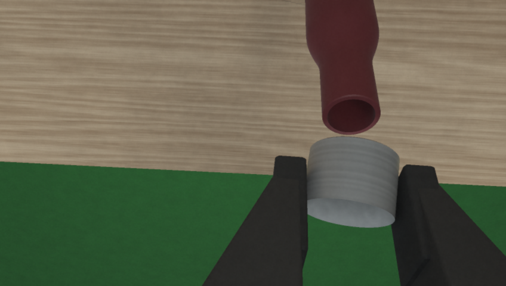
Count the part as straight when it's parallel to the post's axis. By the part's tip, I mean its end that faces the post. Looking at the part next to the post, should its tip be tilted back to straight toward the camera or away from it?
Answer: Its tip should be tilted back away from the camera.

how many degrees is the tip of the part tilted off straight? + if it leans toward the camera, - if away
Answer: +15.3°

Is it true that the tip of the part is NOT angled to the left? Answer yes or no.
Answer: yes

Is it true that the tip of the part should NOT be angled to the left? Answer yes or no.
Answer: no
